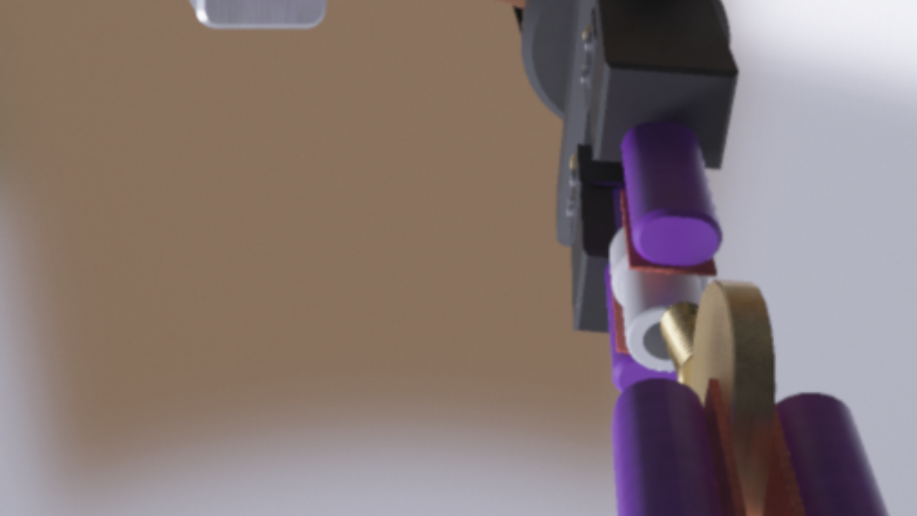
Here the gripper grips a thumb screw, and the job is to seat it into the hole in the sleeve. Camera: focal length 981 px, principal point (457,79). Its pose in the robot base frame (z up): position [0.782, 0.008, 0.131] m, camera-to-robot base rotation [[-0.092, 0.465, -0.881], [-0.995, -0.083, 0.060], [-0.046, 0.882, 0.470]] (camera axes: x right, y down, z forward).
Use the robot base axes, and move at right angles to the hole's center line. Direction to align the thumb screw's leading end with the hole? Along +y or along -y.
+y
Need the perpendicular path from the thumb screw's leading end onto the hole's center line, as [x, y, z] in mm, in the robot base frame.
[0.2, 1.7, 4.6]
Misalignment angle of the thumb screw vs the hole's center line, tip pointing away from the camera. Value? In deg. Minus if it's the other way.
+17
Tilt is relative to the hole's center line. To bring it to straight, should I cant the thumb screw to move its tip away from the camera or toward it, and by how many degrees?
Tip toward the camera, 17°
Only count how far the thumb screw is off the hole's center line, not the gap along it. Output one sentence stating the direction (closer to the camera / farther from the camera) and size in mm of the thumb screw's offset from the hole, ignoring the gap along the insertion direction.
The thumb screw is 4 mm closer to the camera.
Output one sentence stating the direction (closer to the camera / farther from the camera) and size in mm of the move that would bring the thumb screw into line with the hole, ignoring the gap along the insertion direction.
Move it 4 mm farther from the camera.
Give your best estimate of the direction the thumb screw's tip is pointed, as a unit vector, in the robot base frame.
[-0.94, 0.01, 0.34]
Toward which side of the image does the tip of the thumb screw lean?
Left
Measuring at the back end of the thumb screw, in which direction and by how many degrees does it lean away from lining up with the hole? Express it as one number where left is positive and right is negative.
-5°
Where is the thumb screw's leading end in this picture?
(685,324)
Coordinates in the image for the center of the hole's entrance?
(668,340)
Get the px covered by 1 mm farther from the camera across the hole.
4.9
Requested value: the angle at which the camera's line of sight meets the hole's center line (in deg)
41°
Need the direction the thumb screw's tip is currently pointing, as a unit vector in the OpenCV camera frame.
[0.06, -0.14, 0.99]
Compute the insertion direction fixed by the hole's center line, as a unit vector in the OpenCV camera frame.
[0.09, -0.43, 0.90]
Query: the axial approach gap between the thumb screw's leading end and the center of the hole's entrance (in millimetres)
1 mm
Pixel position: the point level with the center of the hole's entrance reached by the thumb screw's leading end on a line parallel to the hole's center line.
(684,319)
